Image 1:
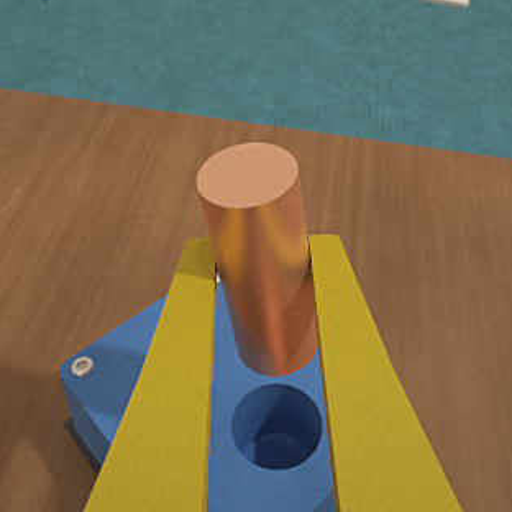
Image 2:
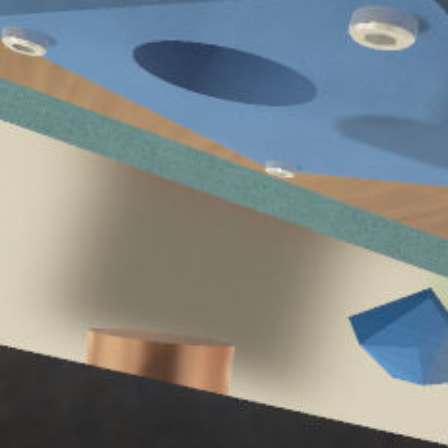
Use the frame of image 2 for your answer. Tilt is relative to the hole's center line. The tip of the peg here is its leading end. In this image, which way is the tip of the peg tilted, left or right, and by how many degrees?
Left, 7 degrees
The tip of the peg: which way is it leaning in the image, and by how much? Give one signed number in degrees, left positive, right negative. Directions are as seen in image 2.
7°
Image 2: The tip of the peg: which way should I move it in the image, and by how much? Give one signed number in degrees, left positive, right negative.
-7°
